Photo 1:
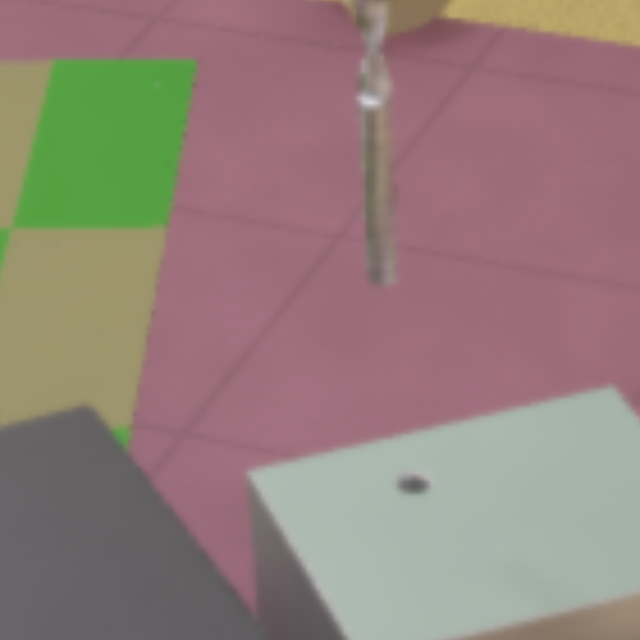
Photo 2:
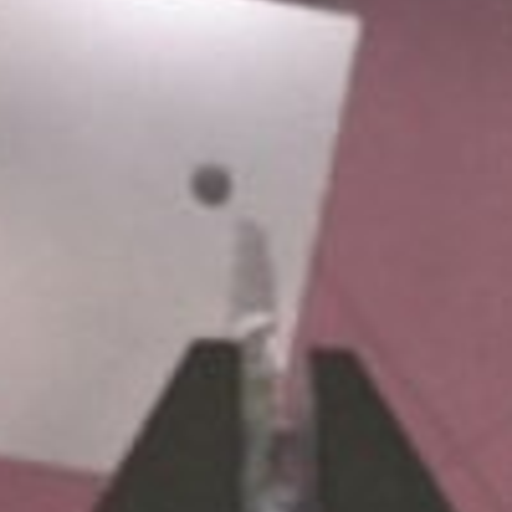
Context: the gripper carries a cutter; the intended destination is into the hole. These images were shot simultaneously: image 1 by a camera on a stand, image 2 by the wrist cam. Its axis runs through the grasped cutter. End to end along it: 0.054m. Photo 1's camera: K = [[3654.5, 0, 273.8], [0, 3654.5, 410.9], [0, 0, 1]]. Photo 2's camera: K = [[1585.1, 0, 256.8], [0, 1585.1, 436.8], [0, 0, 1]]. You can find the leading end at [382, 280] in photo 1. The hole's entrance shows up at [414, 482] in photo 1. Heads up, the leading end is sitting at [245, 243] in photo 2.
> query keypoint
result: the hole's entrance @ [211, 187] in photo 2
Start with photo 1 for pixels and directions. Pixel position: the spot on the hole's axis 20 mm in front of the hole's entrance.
[408, 341]

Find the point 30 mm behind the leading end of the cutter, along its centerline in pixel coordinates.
[372, 49]

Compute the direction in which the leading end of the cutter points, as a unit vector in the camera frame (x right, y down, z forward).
[0.05, 0.83, 0.55]

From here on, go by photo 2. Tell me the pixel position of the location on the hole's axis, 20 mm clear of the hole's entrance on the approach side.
[212, 240]

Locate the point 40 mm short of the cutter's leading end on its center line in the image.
[263, 431]

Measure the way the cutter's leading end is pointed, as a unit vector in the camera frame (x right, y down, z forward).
[-0.03, -0.36, 0.93]

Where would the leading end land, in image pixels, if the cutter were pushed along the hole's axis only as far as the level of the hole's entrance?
[238, 168]

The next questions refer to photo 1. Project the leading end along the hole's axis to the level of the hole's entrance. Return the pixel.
[391, 477]

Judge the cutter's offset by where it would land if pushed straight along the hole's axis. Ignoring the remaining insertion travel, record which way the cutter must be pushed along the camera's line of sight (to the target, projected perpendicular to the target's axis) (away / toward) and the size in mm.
Toward, 1 mm

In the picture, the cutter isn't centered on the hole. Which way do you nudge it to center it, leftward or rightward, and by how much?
Rightward, 3 mm

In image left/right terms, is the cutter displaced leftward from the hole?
Yes
